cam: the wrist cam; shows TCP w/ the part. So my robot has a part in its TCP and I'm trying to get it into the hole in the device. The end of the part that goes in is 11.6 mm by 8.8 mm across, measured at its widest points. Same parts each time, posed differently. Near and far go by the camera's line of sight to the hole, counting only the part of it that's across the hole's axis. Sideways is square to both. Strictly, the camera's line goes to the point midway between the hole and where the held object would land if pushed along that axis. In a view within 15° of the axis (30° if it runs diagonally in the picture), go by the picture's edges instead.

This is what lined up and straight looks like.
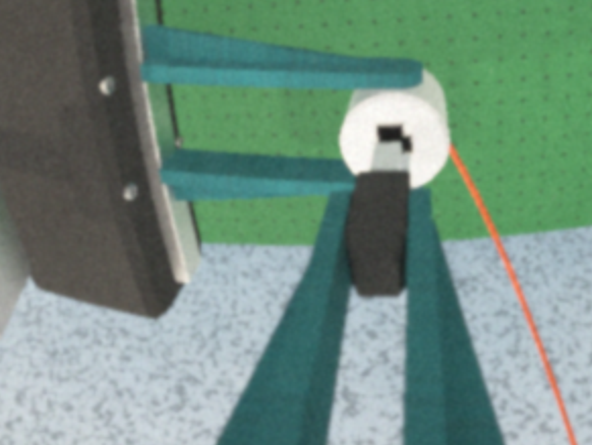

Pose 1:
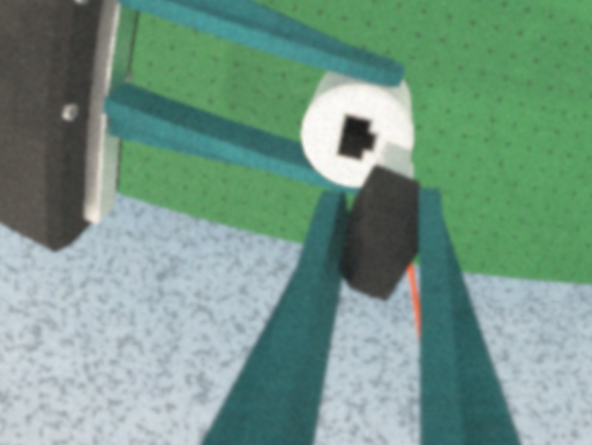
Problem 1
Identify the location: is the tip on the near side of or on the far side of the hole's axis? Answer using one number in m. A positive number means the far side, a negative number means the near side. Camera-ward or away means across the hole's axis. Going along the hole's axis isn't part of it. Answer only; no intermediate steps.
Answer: 0.0028

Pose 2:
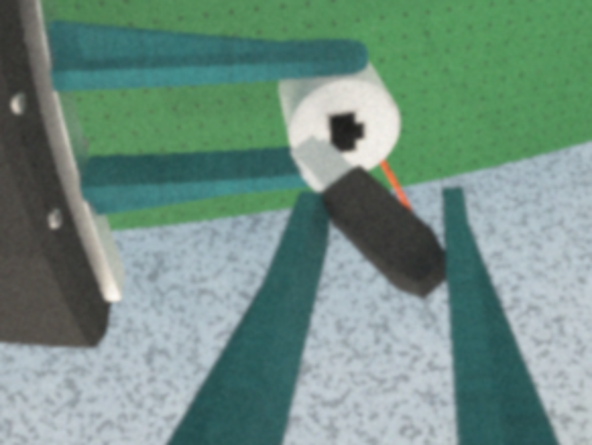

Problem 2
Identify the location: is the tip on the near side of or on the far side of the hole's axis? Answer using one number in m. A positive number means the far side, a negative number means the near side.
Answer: -0.0020

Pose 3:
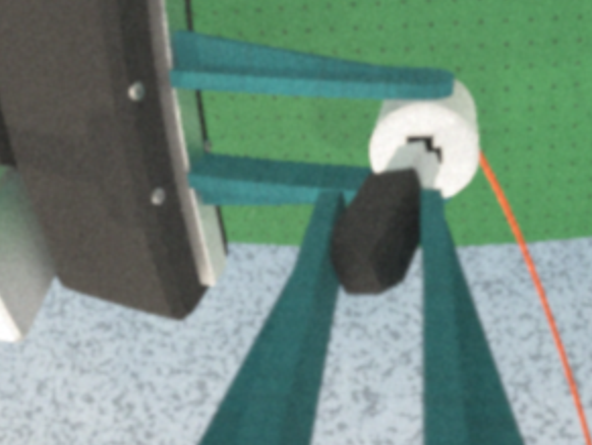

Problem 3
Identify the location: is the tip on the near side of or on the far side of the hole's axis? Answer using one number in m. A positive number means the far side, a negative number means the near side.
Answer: -0.0027

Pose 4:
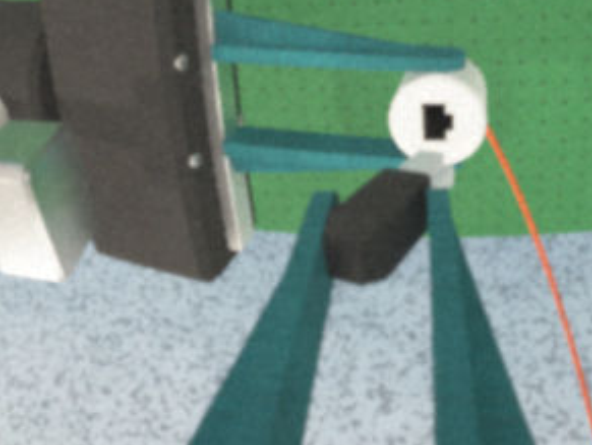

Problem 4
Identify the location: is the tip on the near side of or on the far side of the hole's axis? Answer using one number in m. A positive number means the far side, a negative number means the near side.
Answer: 0.0007

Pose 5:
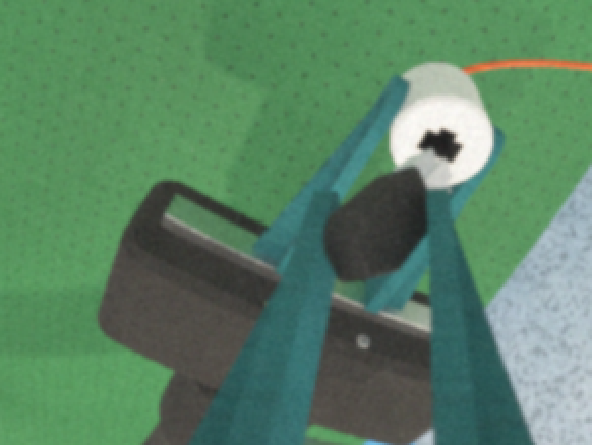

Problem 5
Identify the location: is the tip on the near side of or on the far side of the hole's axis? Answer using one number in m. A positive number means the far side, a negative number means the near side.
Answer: -0.0032

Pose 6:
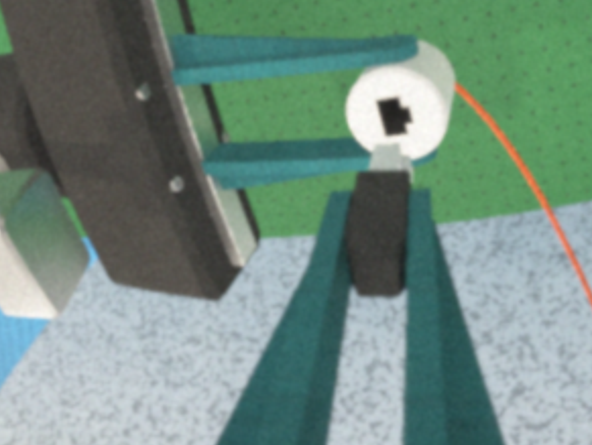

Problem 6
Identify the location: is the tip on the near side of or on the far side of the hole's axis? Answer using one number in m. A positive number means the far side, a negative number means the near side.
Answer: 0.0013

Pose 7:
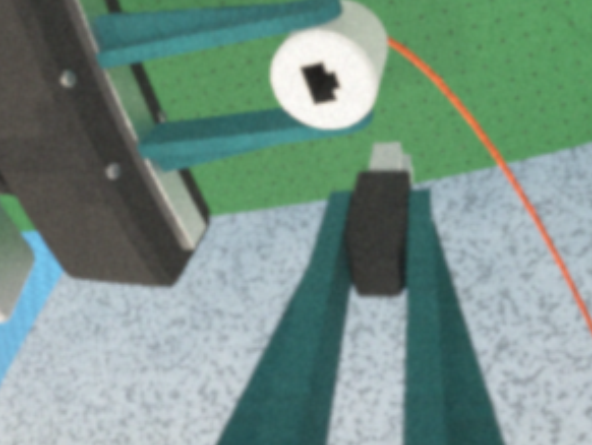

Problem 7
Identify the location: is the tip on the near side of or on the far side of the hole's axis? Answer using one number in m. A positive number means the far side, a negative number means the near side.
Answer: 0.0070
